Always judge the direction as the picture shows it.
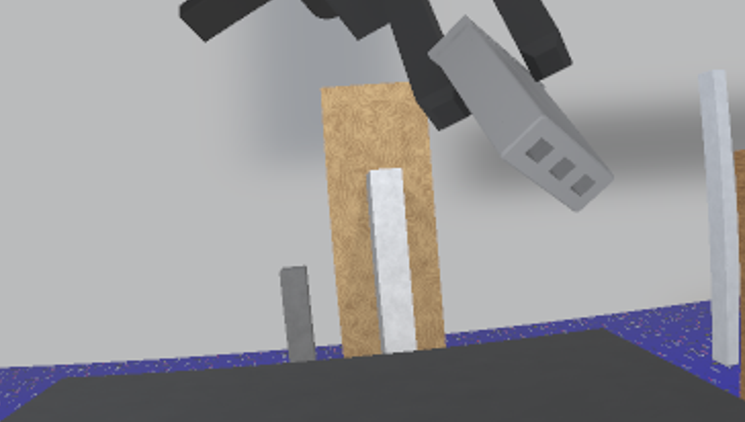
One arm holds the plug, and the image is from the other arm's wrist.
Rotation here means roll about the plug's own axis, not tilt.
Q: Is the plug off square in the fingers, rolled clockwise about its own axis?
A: No
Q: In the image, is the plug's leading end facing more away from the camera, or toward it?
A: Toward
